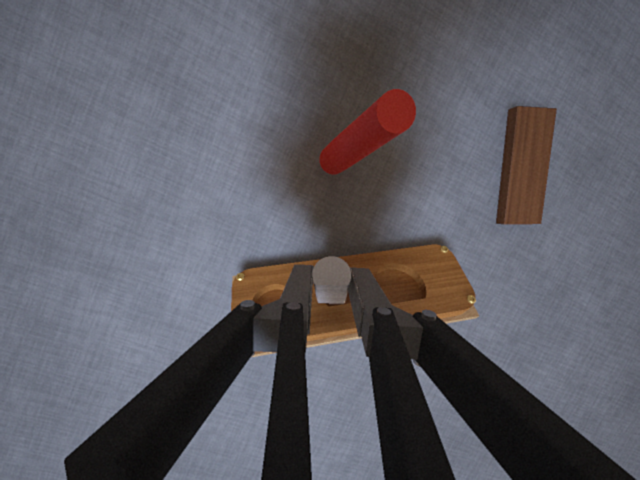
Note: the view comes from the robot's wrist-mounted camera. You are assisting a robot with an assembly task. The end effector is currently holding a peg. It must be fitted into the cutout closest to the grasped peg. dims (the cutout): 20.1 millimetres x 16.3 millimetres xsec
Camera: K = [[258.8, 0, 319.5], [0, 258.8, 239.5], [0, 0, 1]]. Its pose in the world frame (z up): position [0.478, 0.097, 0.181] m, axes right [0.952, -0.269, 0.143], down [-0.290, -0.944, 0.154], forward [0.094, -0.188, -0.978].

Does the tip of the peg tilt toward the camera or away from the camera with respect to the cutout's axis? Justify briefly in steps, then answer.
If it were straight, the peg would be seen about 24° from end-on
It's seen about 14° from end-on
Its rear end leans 24 - 14 = 10° toward the camera, so its tip points away from the camera
Answer: Away
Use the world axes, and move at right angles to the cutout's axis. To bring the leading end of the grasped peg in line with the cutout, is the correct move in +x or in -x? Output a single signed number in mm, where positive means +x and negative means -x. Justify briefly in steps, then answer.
Move right ≈ 4.6 mm, along [0.87, -0.42, 0.26]
Move away from the camera ≈ 5.4 mm, along [0.48, 0.58, -0.66]
x: 4.6 × 0.87 + 5.4 × 0.48 = 6.6 mm
Answer: 6.6
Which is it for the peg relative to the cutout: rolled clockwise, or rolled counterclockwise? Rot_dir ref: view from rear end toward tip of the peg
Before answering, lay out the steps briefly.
Across its tip, its midline runs from (316, 294) to (346, 295)
Matched to the cutout, that would run from (316, 297) to (346, 291)
So it's rolled about 12° clockwise
Answer: Clockwise
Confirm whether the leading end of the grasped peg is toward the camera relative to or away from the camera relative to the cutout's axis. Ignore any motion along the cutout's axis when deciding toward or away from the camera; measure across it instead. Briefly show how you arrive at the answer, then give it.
Tip at (331, 294), cutout at (338, 295)
Gap along the axis ≈ 10.6 mm
Pushed straight in, it lands at (330, 301)
Its miss has a component of 8.1 px toward the camera
Scale that way ≈ 1.51 px/mm
Offset = 8.1 / 1.51 = 5.4 mm
Answer: Toward
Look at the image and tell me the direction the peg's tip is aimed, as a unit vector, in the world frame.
[-0.01, -0.59, -0.81]
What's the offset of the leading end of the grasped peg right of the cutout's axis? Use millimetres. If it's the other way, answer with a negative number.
-4.6
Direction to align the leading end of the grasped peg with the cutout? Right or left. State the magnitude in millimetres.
Right, 4.6 mm
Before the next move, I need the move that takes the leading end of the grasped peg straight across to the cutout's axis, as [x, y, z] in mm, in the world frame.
[6.6, 1.2, -2.3]
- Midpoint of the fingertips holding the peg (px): (330, 277)
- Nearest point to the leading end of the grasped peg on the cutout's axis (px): (340, 287)
